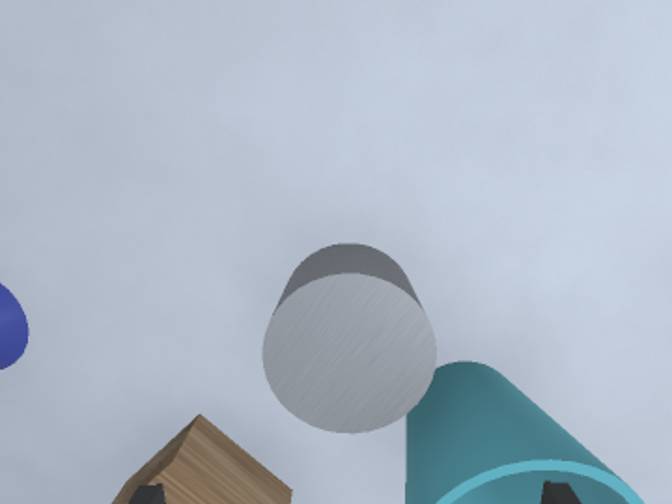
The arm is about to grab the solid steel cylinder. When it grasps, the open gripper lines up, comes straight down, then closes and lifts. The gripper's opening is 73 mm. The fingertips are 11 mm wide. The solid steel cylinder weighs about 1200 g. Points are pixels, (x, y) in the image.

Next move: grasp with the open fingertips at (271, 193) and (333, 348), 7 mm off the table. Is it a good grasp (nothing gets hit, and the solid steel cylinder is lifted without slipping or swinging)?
No
